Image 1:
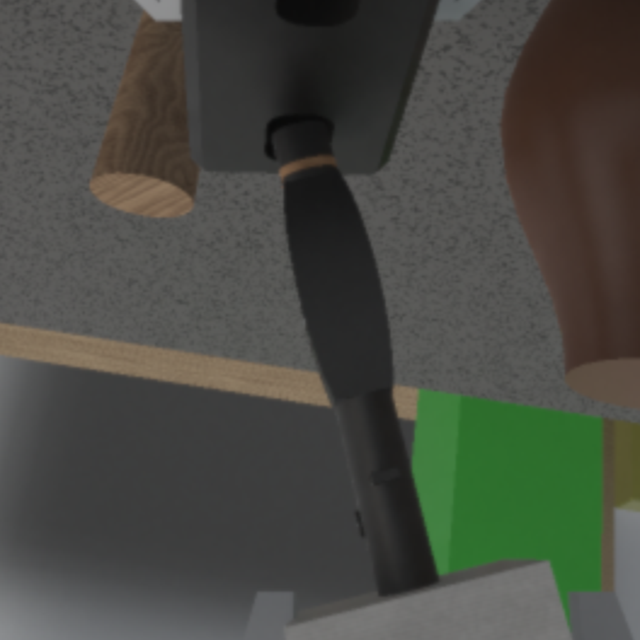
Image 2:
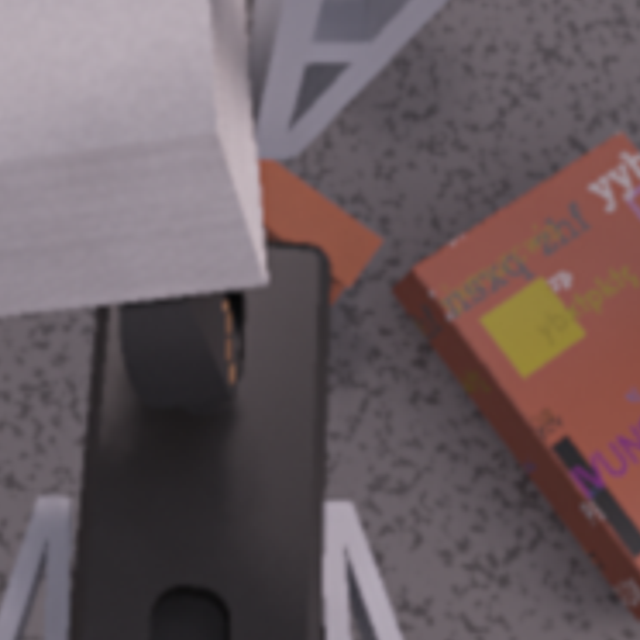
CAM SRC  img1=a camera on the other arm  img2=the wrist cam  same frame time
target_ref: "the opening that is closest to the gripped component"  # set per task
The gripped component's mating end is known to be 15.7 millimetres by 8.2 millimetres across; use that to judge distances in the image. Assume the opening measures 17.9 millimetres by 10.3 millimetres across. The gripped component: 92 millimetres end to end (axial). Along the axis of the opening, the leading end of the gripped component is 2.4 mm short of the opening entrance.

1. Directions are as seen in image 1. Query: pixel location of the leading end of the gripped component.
(300, 140)
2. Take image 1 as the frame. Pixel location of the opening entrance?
(298, 139)
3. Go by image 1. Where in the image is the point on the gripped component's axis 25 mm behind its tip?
(339, 301)
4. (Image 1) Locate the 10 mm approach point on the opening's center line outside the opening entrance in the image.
(298, 199)
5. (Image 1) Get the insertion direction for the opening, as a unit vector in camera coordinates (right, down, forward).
[0.00, -0.88, 0.48]
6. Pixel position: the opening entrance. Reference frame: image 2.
(207, 333)
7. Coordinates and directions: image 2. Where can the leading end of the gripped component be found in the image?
(206, 362)
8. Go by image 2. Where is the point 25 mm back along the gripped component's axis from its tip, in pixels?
(172, 284)
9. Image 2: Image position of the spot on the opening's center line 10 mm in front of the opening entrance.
(211, 309)
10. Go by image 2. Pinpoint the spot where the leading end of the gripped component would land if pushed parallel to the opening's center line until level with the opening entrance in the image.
(205, 367)
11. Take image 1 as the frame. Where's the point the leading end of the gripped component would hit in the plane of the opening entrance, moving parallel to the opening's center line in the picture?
(300, 126)
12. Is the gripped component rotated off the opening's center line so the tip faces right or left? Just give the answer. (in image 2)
right
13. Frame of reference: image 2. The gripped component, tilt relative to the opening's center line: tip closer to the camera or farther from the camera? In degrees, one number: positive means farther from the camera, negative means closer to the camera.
-2
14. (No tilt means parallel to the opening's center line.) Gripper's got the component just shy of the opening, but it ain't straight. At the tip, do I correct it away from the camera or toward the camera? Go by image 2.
Away
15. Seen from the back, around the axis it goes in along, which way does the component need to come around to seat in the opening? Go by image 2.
Clockwise
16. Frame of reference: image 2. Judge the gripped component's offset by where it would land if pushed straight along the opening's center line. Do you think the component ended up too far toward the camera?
Yes
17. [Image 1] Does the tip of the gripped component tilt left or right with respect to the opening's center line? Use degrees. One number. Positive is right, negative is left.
-13
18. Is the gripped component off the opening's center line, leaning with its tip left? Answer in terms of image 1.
yes
